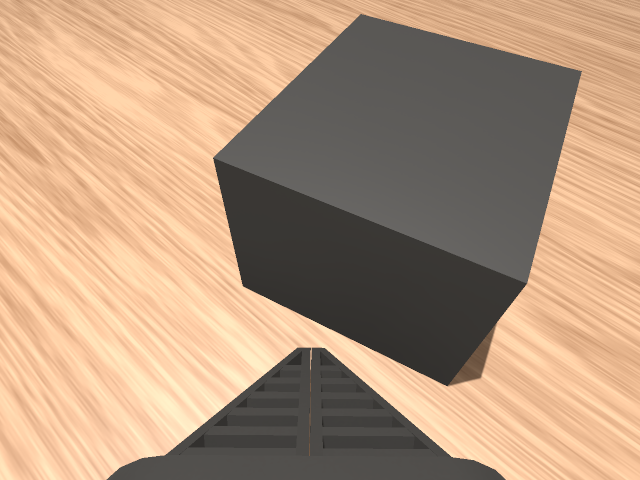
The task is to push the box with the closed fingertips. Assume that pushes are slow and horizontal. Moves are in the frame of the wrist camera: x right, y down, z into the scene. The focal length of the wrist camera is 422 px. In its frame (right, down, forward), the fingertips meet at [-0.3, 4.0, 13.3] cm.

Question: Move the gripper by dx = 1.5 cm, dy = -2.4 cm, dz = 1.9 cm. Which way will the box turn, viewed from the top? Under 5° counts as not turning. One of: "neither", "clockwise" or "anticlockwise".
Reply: neither

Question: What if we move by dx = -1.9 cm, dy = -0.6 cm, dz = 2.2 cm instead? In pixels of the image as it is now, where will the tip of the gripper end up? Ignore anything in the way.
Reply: [261, 333]
